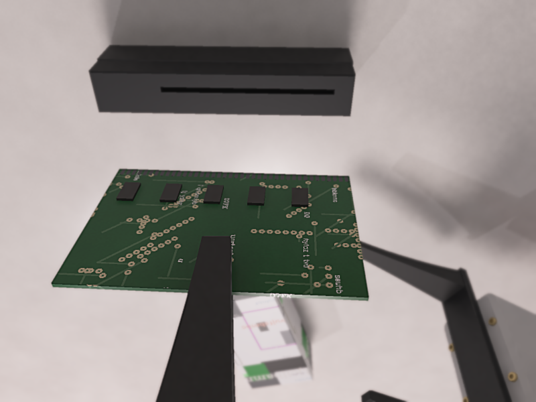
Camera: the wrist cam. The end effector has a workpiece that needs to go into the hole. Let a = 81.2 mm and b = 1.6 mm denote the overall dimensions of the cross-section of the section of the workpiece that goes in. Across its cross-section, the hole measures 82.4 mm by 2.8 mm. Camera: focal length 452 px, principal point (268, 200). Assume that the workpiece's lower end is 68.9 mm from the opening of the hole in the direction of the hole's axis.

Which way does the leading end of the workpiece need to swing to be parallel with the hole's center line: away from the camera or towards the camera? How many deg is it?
towards, 1 degree

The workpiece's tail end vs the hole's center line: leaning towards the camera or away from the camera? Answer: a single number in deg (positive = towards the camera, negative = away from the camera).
1
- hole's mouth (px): (247, 90)
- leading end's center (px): (233, 173)
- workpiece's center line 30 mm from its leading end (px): (221, 228)
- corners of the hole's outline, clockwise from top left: (161, 86), (333, 89), (332, 94), (162, 92)
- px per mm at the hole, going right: 2.1
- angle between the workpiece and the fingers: 6 degrees
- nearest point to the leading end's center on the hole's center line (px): (233, 173)
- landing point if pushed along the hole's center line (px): (246, 91)
